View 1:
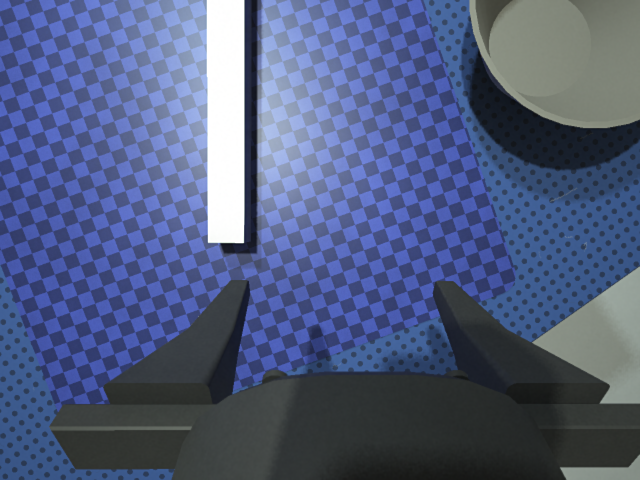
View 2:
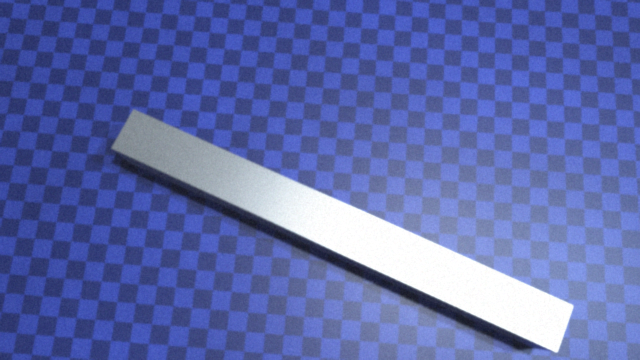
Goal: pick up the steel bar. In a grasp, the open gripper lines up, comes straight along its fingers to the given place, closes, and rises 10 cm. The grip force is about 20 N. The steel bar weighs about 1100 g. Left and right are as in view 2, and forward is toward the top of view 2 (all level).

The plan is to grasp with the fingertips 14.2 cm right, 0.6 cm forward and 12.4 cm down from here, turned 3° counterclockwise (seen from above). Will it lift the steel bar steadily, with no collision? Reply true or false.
true
